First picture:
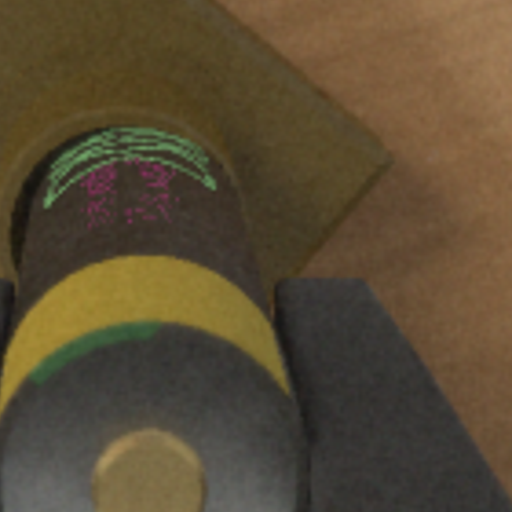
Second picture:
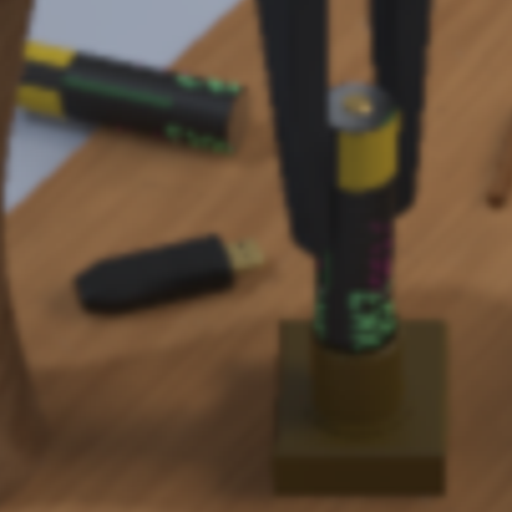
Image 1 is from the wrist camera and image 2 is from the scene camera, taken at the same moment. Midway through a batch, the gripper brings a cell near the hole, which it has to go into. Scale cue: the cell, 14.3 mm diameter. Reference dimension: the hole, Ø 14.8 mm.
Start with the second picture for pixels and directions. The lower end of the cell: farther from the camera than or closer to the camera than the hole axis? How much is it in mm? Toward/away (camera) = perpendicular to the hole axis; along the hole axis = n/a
1.0 mm closer
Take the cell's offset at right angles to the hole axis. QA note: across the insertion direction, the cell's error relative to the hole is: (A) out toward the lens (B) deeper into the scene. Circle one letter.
A
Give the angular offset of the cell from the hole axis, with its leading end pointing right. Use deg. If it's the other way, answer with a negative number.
-1
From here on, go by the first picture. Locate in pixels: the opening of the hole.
[120, 235]
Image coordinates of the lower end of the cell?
[136, 233]
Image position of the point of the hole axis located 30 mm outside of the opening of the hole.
[132, 365]
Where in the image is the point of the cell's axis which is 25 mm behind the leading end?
[141, 333]
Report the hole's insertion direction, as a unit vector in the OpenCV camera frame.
[-0.03, -0.09, 1.00]
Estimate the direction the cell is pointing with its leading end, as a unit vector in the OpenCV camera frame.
[-0.01, -0.07, 1.00]
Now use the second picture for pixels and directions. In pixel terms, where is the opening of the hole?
[356, 327]
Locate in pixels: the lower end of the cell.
[353, 323]
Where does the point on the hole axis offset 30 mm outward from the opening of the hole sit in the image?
[354, 199]
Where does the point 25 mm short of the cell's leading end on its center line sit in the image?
[354, 218]
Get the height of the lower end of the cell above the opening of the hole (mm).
1.7
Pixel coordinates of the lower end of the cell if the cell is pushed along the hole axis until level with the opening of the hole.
[353, 331]
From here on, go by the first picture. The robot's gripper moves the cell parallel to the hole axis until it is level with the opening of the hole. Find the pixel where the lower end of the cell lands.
[135, 227]
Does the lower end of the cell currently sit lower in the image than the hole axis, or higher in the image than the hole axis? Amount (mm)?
0.5 mm higher
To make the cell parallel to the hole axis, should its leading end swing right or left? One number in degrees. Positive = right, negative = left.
-1
